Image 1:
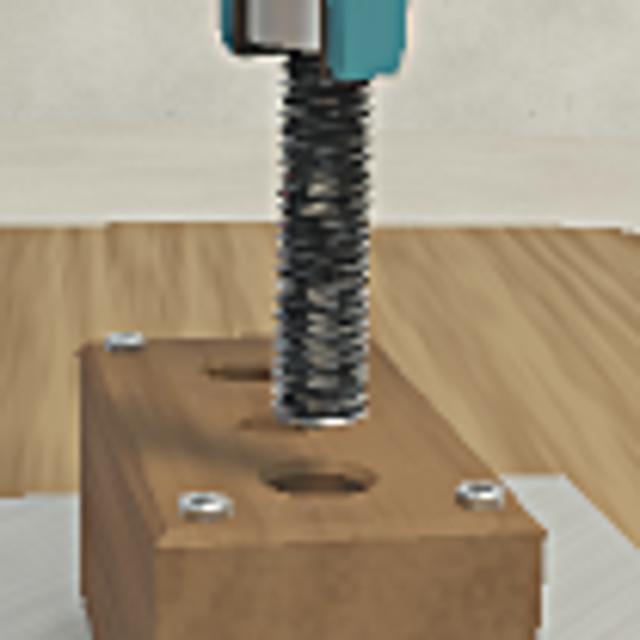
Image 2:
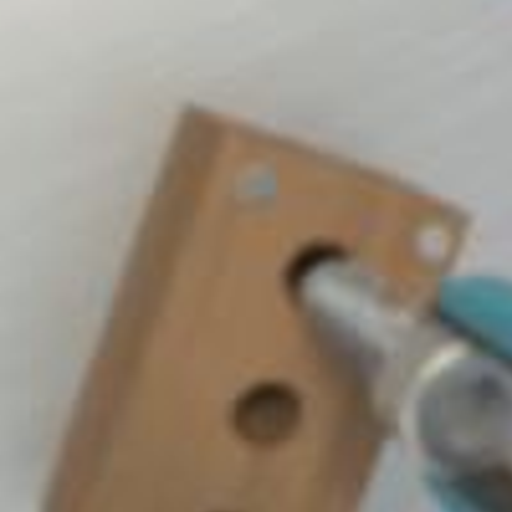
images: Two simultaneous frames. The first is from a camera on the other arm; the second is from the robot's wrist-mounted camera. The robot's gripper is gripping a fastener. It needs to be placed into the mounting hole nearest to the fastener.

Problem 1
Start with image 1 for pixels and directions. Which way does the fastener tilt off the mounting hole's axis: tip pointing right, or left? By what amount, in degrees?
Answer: 0°

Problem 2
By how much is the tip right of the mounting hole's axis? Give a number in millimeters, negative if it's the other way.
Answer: -0.1
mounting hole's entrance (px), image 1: (318, 477)
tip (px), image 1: (318, 416)
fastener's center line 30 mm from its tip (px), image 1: (325, 129)
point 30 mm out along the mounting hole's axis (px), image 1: (325, 195)
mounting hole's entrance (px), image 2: (322, 281)
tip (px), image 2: (336, 293)
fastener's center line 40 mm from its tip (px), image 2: (444, 387)
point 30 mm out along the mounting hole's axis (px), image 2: (392, 343)
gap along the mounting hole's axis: 6.7 mm
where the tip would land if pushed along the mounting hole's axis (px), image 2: (323, 280)
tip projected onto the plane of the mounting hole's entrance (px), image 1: (317, 477)
